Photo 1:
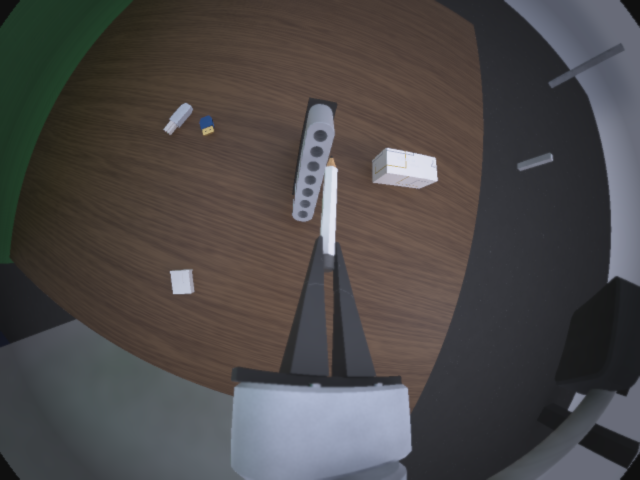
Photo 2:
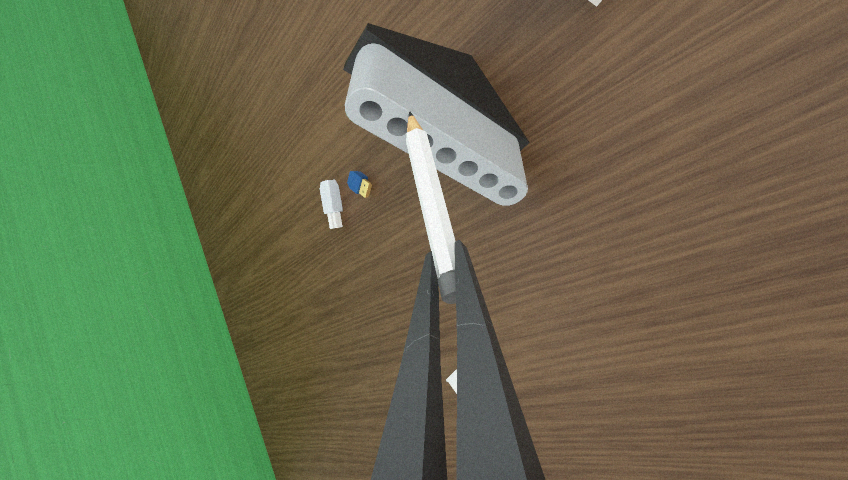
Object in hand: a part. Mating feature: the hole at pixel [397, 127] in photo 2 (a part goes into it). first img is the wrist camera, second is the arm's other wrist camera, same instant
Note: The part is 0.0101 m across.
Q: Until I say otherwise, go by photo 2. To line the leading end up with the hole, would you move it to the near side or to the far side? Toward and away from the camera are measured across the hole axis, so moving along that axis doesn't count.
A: Far side
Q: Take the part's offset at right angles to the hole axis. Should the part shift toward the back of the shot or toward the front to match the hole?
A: Toward the back
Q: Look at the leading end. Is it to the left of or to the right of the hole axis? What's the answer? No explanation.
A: Right
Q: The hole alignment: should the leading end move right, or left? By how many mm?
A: Left, 5.2 mm
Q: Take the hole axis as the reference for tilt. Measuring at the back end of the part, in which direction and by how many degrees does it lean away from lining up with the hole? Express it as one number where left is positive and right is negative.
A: -13°
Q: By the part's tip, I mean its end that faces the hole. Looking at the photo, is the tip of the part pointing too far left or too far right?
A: It's pointing too far left.
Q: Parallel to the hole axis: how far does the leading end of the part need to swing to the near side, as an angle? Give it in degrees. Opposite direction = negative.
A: -8
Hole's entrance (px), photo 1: [316, 151]
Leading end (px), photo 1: [331, 155]
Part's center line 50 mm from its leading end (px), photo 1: [328, 208]
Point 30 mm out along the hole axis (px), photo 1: [316, 173]
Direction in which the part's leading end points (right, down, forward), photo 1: [0.06, -0.91, 0.40]
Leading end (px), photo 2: [409, 112]
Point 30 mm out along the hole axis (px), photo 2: [394, 168]
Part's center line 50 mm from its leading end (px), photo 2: [431, 199]
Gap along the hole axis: 3.1 mm
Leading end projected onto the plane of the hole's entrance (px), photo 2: [410, 108]
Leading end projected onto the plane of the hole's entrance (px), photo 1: [331, 153]
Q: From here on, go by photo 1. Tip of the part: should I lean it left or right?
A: Left.
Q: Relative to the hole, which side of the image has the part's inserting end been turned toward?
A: Right
